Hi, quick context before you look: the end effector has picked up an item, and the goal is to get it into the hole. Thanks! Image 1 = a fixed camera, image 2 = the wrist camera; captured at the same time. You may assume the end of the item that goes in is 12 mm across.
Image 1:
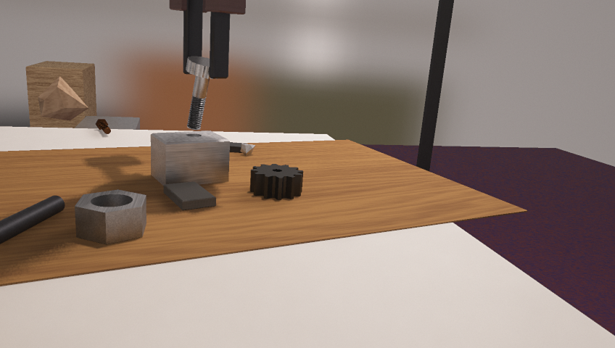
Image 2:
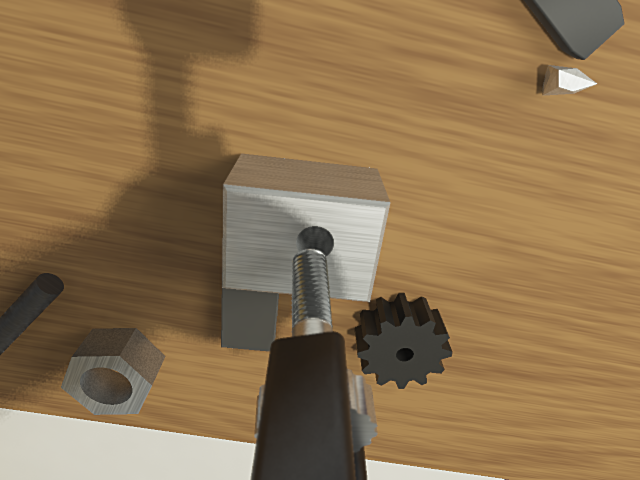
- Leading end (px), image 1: [193, 127]
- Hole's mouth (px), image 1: [193, 135]
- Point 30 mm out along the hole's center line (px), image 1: [194, 100]
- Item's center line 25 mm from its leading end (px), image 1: [198, 100]
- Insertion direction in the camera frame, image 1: [-0.07, 0.96, 0.27]
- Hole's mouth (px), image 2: [315, 243]
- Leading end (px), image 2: [309, 261]
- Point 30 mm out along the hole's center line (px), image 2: [314, 292]
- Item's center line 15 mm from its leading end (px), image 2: [310, 294]
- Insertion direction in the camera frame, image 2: [0.00, -0.46, 0.89]
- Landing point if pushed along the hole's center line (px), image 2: [310, 250]
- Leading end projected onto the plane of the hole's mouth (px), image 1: [193, 135]

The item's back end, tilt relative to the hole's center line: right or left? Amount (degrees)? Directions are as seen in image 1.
9° right

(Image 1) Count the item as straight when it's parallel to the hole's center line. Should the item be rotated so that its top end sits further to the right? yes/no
no

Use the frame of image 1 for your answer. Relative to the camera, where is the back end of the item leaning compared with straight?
Toward the camera

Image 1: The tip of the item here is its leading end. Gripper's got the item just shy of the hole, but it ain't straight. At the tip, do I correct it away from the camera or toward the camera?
Toward

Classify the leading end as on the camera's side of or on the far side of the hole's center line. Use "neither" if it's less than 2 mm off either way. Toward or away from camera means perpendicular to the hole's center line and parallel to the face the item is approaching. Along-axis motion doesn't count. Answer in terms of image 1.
Camera's side

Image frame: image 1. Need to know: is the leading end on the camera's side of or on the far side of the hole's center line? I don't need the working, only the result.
Camera's side
